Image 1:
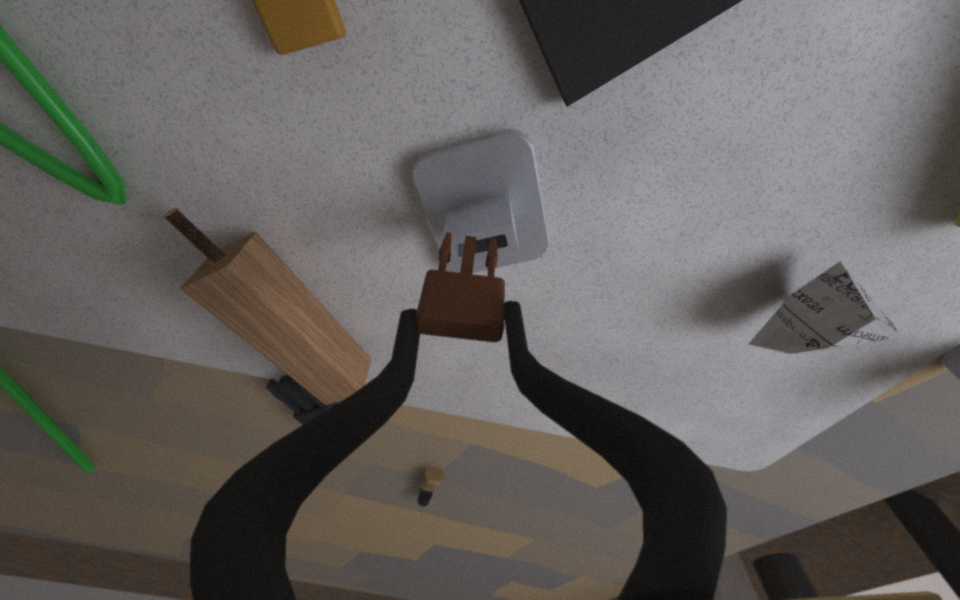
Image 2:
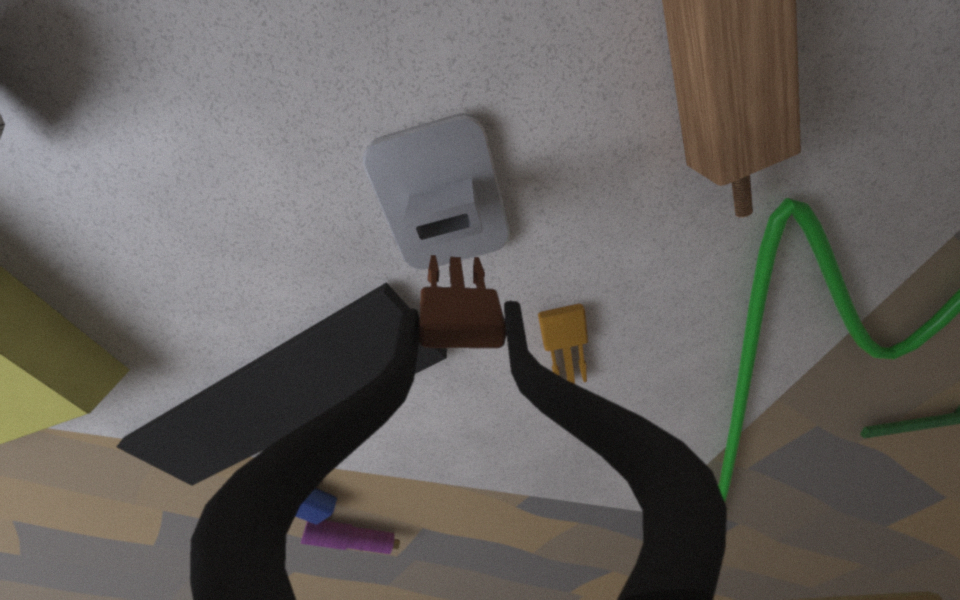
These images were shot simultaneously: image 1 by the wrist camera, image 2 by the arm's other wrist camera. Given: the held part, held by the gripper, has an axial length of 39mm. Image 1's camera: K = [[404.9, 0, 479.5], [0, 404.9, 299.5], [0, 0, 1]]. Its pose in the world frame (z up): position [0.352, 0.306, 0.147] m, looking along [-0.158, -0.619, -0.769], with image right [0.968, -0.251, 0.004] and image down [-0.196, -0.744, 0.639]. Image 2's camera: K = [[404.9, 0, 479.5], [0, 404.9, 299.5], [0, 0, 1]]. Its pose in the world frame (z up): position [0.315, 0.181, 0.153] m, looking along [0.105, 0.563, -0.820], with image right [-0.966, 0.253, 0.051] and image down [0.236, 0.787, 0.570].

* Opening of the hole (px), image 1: x=481, y=245
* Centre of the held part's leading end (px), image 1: x=470, y=241
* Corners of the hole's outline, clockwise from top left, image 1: x=454, y=245, x=505, y=233, x=508, y=246, x=458, y=257
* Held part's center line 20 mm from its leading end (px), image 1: x=465, y=281
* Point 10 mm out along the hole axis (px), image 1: x=481, y=262
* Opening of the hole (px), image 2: x=443, y=226
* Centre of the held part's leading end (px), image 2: x=454, y=262
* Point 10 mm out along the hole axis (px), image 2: x=442, y=240
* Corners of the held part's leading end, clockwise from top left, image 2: x=430, y=254, x=479, y=257, x=477, y=269, x=430, y=267
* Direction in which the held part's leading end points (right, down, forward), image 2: [-0.11, -0.55, 0.83]
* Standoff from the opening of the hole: 10 mm
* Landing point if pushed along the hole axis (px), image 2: x=454, y=247
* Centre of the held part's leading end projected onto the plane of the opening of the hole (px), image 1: x=470, y=225
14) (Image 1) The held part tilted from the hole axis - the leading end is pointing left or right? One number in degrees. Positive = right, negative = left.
+3
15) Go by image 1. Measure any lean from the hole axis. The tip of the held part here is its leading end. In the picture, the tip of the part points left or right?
right
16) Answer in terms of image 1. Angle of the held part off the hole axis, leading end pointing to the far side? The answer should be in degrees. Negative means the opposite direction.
-1
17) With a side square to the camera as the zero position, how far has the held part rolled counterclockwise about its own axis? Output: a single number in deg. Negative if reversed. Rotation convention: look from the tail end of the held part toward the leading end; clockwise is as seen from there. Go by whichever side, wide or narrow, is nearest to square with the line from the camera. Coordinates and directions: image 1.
+1
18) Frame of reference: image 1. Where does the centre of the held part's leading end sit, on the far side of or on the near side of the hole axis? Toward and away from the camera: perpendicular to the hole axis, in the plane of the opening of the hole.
Near side
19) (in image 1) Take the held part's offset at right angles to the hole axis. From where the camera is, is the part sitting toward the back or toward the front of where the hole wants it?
front
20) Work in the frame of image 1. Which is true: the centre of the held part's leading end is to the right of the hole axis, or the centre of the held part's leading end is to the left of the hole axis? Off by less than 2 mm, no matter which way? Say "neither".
Left
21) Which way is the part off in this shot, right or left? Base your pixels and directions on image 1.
It's off to the left.
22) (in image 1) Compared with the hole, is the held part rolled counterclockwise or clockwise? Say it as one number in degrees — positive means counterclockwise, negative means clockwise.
-21
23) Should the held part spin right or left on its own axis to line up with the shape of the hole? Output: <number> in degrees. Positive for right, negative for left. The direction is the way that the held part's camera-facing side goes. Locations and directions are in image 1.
-21
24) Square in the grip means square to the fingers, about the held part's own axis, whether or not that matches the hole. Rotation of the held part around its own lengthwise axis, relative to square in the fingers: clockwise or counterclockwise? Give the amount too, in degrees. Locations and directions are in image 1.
11° clockwise
